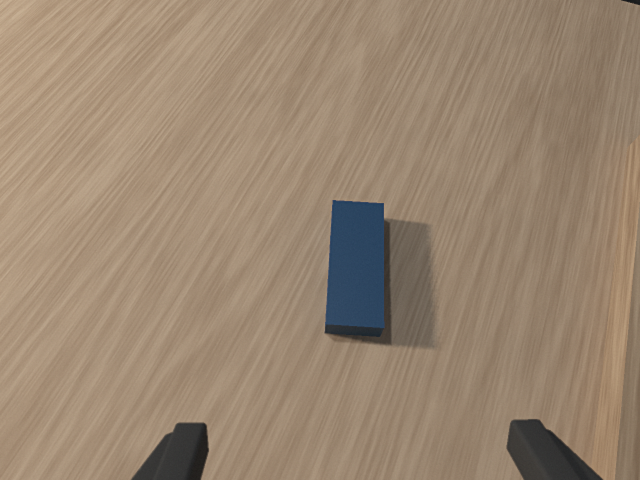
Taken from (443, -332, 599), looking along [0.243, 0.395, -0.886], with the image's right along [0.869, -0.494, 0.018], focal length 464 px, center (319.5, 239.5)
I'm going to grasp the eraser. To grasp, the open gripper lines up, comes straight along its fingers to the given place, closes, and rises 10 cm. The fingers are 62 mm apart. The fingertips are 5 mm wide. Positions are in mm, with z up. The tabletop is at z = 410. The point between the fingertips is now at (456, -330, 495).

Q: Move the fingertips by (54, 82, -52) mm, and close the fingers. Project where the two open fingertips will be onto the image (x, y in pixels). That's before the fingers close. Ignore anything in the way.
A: (276, 185) and (429, 185)

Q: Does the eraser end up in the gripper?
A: No

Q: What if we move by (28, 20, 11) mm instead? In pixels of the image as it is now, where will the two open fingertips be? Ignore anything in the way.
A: (283, 278) and (566, 277)

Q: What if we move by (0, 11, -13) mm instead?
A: (200, 398) and (457, 396)

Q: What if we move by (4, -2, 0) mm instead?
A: (230, 433) and (527, 430)

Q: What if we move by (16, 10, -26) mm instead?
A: (267, 379) and (494, 378)

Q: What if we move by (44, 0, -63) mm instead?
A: (360, 385) and (536, 384)
